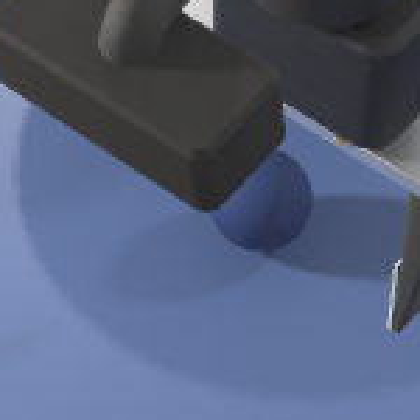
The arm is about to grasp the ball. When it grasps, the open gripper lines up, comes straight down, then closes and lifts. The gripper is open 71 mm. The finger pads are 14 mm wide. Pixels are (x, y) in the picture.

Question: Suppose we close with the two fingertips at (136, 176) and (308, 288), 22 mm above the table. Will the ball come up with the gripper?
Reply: No.
